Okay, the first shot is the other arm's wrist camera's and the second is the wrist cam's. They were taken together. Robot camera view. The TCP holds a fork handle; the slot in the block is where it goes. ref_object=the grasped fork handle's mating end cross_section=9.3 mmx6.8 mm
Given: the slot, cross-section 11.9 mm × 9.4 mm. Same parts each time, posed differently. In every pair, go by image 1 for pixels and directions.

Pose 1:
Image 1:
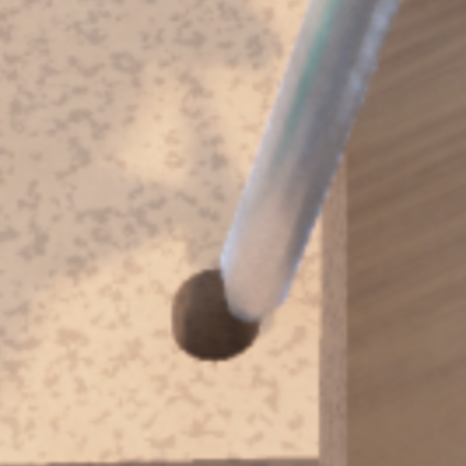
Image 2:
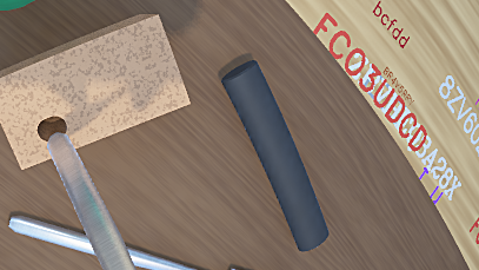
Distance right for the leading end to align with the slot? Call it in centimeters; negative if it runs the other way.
-0.33

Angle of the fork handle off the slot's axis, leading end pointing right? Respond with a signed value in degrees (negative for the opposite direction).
-20

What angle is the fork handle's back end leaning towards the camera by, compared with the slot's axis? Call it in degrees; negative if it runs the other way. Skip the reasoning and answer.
-4

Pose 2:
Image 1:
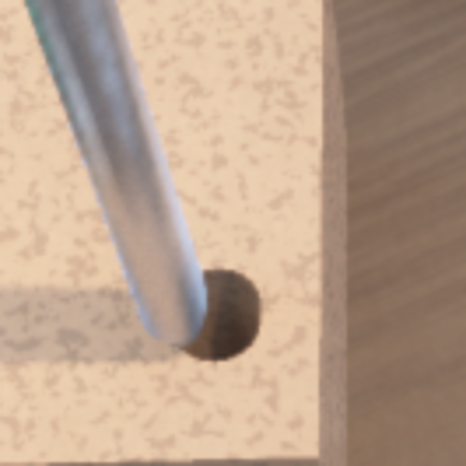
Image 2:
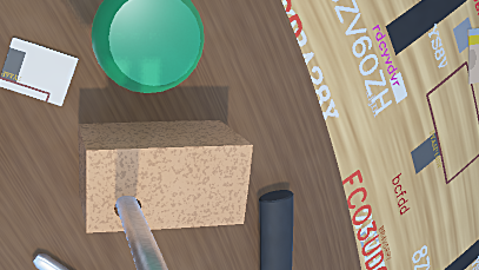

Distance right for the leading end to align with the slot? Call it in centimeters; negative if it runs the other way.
0.39

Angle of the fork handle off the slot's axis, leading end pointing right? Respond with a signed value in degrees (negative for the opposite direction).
3

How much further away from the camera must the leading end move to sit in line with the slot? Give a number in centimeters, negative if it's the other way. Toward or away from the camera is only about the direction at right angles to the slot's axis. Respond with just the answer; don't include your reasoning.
0.05

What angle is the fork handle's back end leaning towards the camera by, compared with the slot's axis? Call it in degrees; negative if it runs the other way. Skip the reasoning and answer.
1

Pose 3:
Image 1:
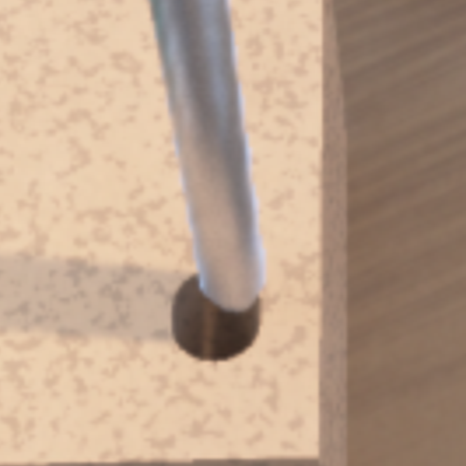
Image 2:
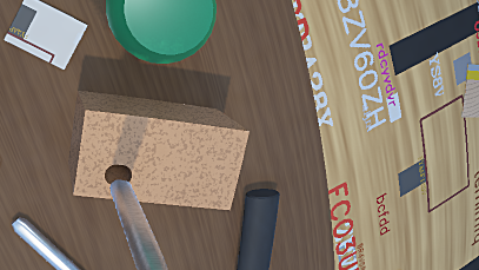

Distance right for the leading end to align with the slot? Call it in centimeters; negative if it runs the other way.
-0.25

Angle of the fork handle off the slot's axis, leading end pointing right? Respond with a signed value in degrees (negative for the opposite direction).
-1

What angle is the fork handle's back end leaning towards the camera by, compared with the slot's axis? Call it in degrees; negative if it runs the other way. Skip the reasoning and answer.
0

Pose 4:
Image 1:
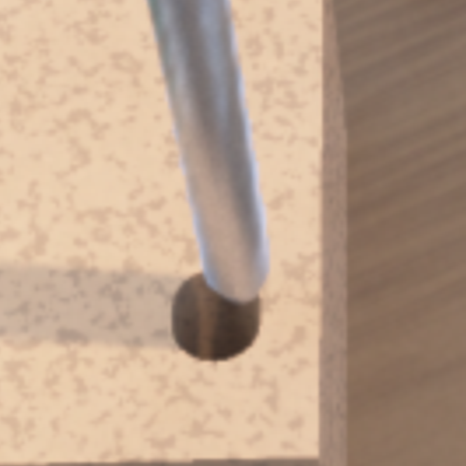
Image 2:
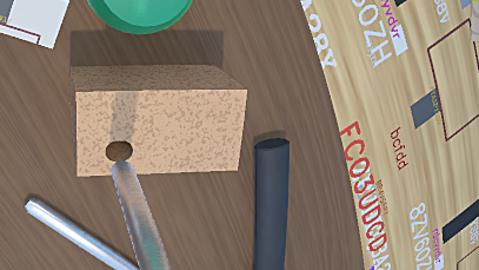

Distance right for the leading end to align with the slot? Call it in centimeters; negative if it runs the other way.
-0.32

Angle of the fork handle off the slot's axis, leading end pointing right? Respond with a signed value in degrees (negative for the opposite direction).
0

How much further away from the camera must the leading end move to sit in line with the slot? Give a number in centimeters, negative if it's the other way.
0.09

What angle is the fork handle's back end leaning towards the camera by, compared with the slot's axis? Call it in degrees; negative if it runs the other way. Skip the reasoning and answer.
0

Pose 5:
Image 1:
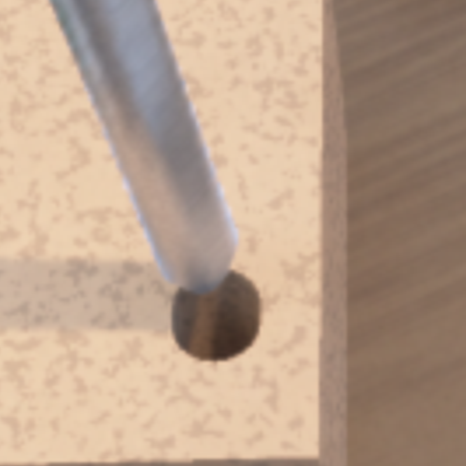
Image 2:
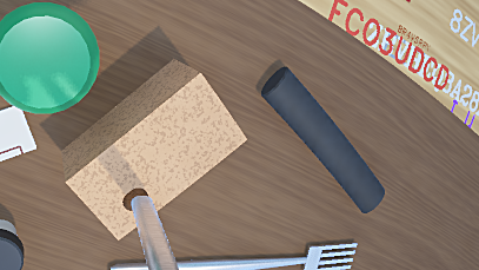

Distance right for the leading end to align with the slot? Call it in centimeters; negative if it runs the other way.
0.01

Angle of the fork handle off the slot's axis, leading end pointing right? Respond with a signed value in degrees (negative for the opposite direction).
5

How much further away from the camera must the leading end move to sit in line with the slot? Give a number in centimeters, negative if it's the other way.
-0.22

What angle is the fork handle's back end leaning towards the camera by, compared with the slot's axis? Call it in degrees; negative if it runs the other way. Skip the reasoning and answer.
0

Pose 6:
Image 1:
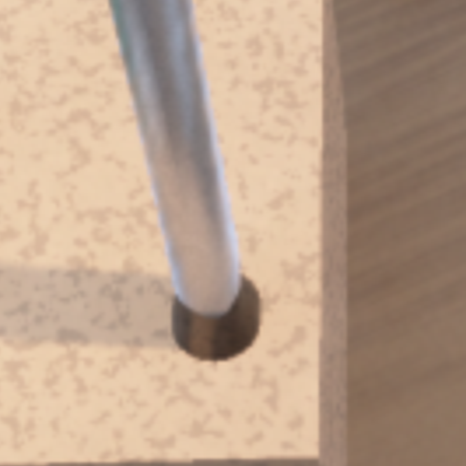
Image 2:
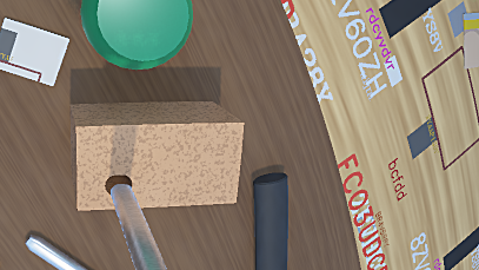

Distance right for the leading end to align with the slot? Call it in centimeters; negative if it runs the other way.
0.00

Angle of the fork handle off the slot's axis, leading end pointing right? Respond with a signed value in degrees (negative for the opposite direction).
0

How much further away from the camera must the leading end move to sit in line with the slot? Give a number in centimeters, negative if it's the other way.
0.00

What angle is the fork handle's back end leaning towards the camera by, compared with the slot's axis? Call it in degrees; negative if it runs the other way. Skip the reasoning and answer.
0
